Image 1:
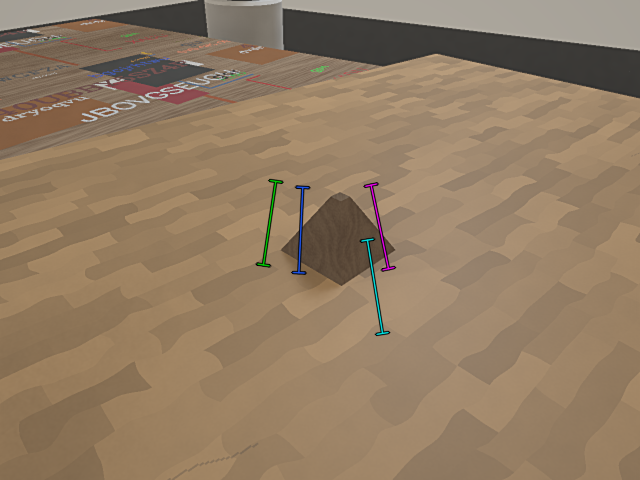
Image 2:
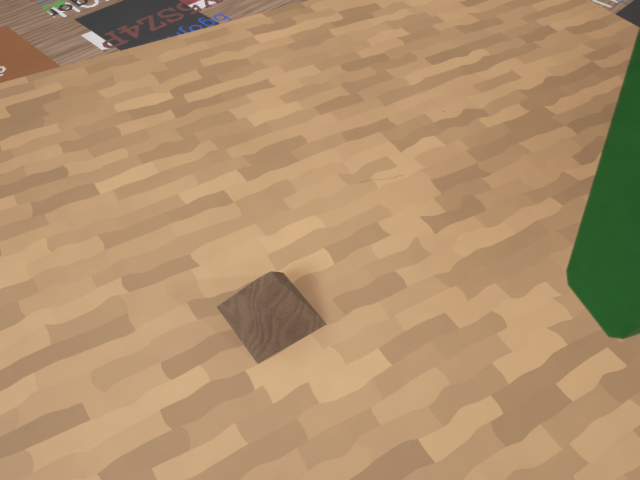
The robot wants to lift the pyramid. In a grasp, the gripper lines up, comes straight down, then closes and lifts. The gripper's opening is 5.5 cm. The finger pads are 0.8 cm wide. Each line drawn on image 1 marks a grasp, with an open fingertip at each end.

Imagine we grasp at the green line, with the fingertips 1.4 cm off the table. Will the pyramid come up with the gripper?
No.
